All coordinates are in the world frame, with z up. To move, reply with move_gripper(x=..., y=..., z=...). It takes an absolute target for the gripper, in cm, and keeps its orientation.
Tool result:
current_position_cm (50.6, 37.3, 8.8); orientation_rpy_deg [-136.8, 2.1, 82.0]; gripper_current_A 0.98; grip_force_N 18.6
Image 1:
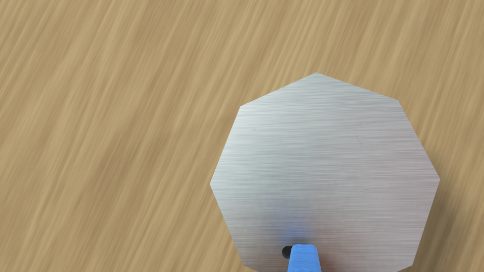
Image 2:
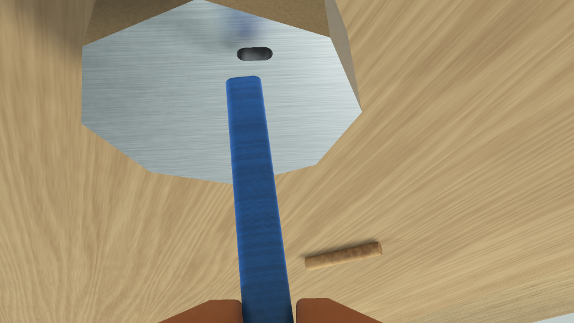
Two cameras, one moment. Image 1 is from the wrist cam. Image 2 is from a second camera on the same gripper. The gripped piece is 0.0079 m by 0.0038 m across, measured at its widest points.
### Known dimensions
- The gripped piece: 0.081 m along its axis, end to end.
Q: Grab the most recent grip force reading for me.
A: 18.6 N
